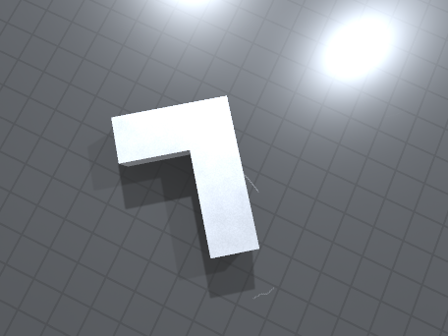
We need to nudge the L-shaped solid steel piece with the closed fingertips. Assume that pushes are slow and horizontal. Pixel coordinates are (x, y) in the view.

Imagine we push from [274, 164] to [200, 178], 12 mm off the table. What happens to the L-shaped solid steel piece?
It slides, and turns clockwise by about 15° (seen from above).
